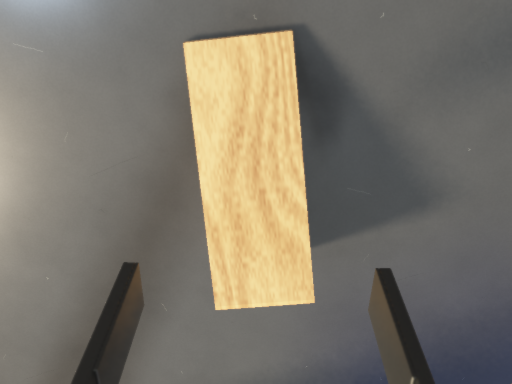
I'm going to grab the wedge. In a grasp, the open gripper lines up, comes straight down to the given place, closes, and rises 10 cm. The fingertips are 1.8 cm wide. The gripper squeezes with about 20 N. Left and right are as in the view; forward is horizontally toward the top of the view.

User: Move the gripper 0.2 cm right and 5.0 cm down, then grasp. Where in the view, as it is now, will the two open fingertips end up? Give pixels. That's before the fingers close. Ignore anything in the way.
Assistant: (172, 208) and (351, 212)

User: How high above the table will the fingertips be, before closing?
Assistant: 2.1 cm

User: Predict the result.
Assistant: It's held firmly, and lifts cleanly.
